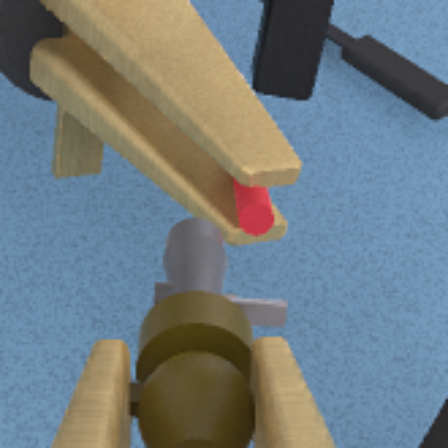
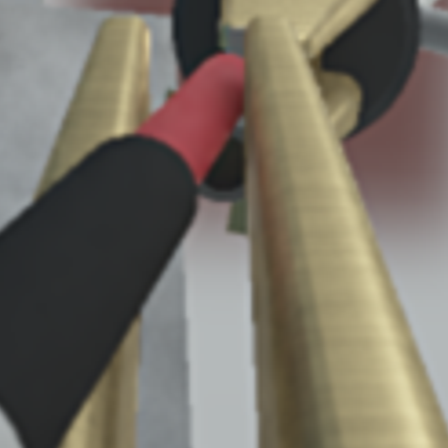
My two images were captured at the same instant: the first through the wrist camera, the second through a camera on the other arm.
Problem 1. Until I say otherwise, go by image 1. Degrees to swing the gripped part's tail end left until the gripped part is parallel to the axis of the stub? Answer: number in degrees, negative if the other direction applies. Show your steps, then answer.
Leading end at [194, 242]
50 mm back along its center line: [196, 399]
If it were straight, that would be at [199, 386]
The difference has a component of 4.6 px left
At about 6.7 px/mm, that's 4.6 / 6.7 = 0.7 mm
Its tail end leans asin(0.7 / 50) = 1° that way, so its leading end points right
=> -1
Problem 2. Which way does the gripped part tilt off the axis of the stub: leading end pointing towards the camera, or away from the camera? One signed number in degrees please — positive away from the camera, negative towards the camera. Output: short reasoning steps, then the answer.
If it were straight, the gripped part would be seen about 25° from end-on
It's seen about 28° from end-on
Its tail end leans 28 - 25 = 3° away from the camera, so its leading end points towards the camera
=> -3
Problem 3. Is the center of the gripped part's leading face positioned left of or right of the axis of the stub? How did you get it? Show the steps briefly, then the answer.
Leading end at [194, 242], stub at [256, 219]
Gap along the axis ≈ 11.5 mm
Pushed straight on, it lands at [193, 219]
Its miss has a component of 62.2 px left
Scale that way ≈ 4.77 px/mm
Offset = 62.2 / 4.77 = 13.0 mm
=> left
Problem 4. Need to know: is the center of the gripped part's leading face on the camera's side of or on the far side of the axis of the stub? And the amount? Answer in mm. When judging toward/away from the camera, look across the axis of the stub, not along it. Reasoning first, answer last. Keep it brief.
Leading end at [194, 242], stub at [256, 219]
Gap along the axis ≈ 11.5 mm
Pushed straight on, it lands at [193, 219]
Its miss has a component of 6.9 px towards the camera
Scale that way ≈ 4.36 px/mm
Offset = 6.9 / 4.36 = 1.6 mm
=> 1.6 mm to the camera's side
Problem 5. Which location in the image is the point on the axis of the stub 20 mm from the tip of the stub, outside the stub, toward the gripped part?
[264, 261]
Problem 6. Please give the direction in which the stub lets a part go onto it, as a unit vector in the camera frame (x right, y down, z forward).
[-0.03, -0.43, 0.90]
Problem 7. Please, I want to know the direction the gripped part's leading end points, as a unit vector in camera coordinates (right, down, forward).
[-0.02, -0.47, 0.88]
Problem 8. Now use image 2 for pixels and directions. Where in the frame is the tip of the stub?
[227, 83]
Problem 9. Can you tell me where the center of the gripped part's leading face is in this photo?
[223, 163]
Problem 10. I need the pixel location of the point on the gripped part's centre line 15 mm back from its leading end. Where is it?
[232, 140]
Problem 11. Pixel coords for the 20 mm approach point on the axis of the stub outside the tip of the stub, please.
[245, 61]
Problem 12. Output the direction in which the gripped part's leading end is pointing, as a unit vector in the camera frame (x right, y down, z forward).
[-0.11, 0.03, -0.99]
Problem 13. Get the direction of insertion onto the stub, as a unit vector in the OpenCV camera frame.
[-0.15, 0.03, -0.99]
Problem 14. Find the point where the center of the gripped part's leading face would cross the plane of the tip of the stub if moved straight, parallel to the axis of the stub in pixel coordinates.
[211, 183]
